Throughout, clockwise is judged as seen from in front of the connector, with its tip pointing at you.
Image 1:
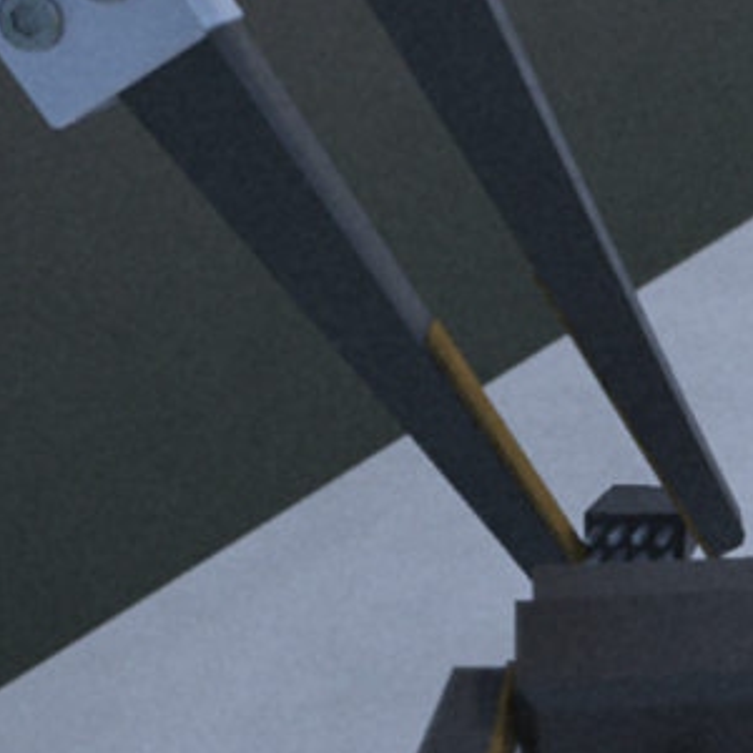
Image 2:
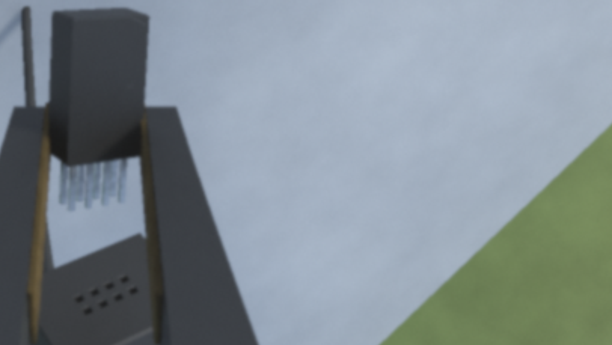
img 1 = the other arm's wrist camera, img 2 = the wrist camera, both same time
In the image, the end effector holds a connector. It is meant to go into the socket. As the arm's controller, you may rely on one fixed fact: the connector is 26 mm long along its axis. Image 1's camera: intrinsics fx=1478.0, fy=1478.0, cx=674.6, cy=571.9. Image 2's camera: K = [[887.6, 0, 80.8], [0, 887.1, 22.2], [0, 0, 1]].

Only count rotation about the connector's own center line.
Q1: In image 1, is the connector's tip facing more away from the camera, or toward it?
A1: Toward
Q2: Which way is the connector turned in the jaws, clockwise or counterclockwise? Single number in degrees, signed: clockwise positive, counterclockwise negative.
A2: 28.5
